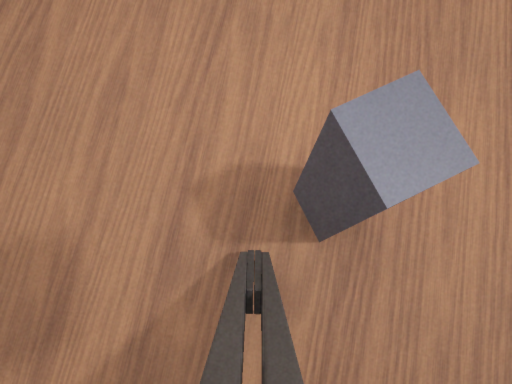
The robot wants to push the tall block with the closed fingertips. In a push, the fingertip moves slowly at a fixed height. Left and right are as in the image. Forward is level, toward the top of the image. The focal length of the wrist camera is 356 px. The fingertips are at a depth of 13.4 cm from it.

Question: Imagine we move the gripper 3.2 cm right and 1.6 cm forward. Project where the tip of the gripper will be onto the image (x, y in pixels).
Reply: [336, 217]

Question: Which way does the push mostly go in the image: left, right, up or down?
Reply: right

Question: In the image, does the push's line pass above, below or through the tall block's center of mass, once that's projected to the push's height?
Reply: Below it

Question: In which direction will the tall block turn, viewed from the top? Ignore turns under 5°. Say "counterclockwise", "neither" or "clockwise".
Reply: counterclockwise
